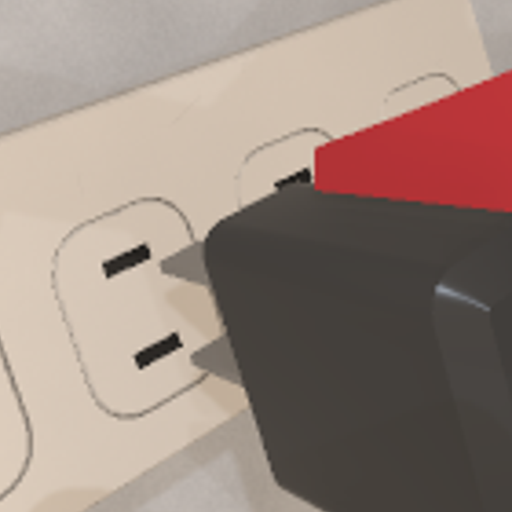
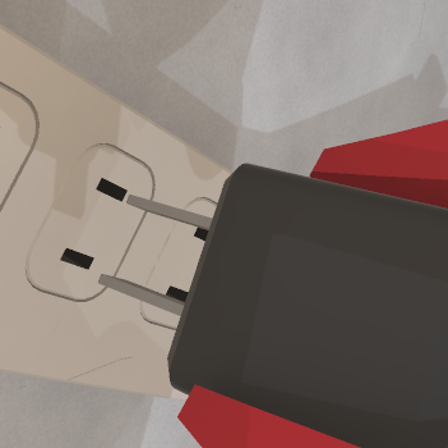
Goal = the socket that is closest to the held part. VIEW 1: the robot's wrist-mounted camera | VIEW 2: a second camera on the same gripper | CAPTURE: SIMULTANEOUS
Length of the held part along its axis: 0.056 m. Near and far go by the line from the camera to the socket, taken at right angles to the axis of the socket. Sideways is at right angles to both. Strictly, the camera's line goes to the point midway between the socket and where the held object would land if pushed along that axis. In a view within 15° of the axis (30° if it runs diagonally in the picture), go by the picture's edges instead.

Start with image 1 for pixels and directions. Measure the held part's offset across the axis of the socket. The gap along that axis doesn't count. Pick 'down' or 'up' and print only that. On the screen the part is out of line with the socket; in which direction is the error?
up

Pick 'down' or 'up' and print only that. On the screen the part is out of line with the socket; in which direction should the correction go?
down

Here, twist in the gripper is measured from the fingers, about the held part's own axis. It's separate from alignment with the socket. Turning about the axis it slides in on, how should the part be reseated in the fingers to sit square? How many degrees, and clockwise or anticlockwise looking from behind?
22 degrees clockwise

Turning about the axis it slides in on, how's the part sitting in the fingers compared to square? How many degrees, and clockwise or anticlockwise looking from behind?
22 degrees anticlockwise

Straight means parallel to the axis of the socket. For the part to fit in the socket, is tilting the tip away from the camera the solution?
Yes

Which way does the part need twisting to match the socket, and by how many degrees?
Clockwise, 3°

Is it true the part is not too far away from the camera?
No

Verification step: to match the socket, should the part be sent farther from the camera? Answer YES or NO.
NO

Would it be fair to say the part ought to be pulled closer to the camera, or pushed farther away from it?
pulled

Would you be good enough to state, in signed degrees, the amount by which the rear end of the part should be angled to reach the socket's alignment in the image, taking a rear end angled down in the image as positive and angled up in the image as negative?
-7°

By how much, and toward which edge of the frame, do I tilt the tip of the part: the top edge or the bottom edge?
7° toward the bottom edge
